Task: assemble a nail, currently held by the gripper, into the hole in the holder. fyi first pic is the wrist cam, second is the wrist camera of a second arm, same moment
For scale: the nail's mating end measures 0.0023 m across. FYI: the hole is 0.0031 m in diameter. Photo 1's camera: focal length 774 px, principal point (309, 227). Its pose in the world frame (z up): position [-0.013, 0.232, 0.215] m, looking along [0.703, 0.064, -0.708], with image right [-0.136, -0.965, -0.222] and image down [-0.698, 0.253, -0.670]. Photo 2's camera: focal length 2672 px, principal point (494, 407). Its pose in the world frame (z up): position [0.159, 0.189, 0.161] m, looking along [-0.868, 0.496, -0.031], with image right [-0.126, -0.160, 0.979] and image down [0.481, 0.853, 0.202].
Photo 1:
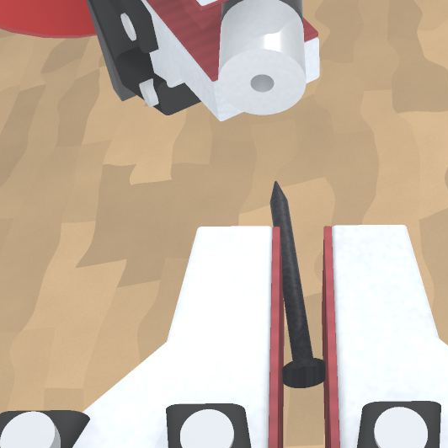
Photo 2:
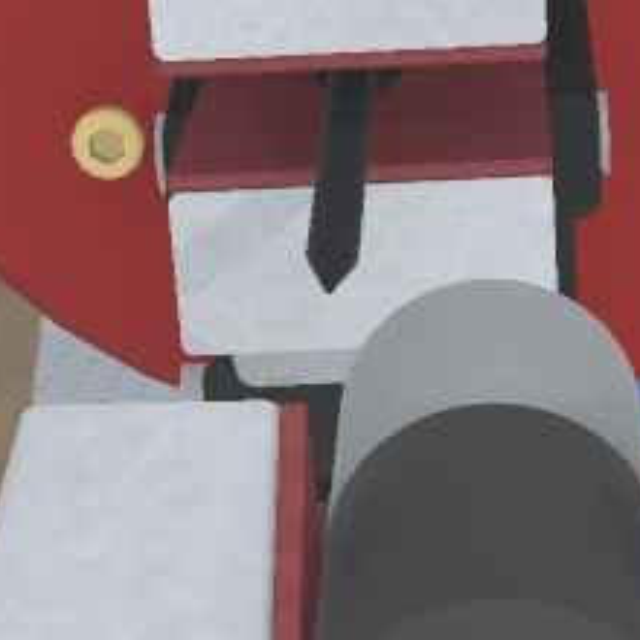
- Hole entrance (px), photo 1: (262, 83)
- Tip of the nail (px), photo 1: (275, 182)
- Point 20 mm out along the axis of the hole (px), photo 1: (262, 203)
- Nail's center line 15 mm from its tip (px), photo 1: (290, 278)
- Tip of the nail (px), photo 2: (328, 290)
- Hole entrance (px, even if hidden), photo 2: (490, 420)
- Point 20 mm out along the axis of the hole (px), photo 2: (487, 244)
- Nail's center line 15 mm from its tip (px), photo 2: (344, 146)
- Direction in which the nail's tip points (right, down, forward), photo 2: [0.00, 0.48, -0.88]
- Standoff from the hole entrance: 11.3 mm
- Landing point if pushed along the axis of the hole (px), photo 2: (314, 394)
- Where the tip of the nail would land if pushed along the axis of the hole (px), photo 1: (274, 119)
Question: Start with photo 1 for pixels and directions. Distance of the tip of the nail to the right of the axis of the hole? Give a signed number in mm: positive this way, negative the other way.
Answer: 1.7
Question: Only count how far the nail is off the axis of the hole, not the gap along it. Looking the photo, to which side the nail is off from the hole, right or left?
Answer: Right
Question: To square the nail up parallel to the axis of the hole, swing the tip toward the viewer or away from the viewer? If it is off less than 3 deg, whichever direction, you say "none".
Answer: none
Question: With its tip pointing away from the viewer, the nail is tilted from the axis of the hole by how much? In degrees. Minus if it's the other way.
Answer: 0.8
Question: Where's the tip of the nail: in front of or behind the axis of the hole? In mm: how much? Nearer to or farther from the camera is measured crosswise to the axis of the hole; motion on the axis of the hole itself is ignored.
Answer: 6.5 mm behind
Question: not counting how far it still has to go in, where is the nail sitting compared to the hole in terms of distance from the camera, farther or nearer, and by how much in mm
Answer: farther, 6.5 mm
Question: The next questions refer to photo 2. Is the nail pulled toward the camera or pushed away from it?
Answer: pulled
